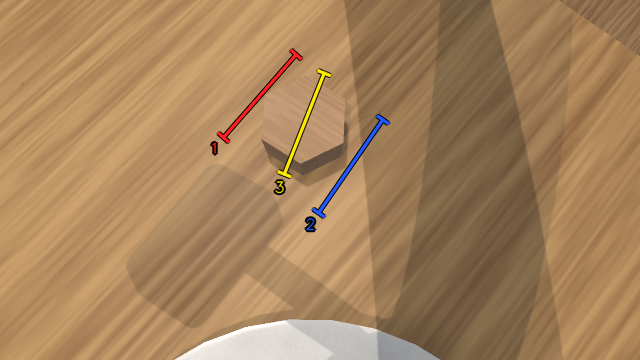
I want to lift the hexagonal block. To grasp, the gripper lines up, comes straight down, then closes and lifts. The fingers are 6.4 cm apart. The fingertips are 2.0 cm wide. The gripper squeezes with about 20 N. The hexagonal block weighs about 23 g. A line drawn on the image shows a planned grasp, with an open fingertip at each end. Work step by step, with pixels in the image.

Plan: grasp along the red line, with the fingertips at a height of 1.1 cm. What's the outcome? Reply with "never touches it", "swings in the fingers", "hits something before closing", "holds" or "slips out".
Open fingertips: (223, 137) and (296, 54)
Way in: clear.
The fingers overlap it by 1.4 cm from their tips.
They meet a corner or a slope.
That's too steep for friction to hold.
Answer: slips out
